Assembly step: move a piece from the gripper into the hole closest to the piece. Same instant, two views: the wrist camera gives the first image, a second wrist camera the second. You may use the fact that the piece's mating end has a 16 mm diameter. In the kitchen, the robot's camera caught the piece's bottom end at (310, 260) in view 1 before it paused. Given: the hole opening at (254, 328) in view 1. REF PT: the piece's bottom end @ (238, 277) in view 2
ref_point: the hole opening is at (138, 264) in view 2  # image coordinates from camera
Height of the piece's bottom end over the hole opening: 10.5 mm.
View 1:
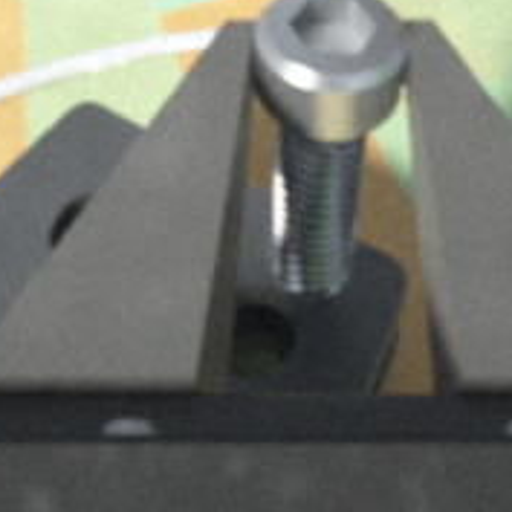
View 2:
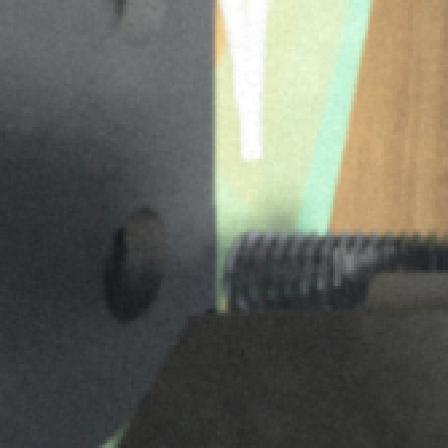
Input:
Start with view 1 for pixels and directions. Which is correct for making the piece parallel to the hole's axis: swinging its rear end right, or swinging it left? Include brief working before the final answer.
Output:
Tip at (310, 260)
50 mm back along its center line: (328, 65)
If it were straight, that would be at (318, 73)
The difference has a component of 11.3 px right
At about 6.12 px/mm, that's 11.3 / 6.12 = 1.8 mm
Its rear end leans asin(1.8 / 50) = 2° that way, so its tip points left
Answer: left
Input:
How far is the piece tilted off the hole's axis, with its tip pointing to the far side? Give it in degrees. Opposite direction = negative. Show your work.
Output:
Tip at (310, 260)
50 mm back along its center line: (328, 65)
If it were straight, that would be at (318, 73)
The difference has a component of 8.1 px to the far side
At about 4.75 px/mm, that's 8.1 / 4.75 = 1.7 mm
Its rear end leans asin(1.7 / 50) = 2° that way, so its tip points to the near side
Answer: -2
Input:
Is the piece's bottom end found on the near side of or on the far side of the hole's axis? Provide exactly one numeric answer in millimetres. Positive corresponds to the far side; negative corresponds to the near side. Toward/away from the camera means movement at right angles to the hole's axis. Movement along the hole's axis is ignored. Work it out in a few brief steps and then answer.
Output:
View 1: tip at (310, 260), hole at (254, 328)
View 2: tip at (238, 277), hole at (138, 264)
Let g be the gap along the axis, d the offset away from view 1's camera, and s the offset to the right in view 1
s ≈ 10.6 mm
In view 1 it looks 9.7 mm out along the axis: 0.45 g + 0.89 d - 0.06 s = 9.7
In view 2 it looks 15.0 mm out along the axis: 0.87 g + 0.32 d + 0.37 s = 15.0
Solving: g = 10.4 mm, d = 6.4 mm
Answer: +6.4
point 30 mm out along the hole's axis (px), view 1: (252, 230)
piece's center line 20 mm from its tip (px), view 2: (357, 276)
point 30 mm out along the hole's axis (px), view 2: (335, 262)
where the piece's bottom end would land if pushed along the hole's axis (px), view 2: (176, 278)
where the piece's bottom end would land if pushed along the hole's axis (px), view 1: (308, 292)
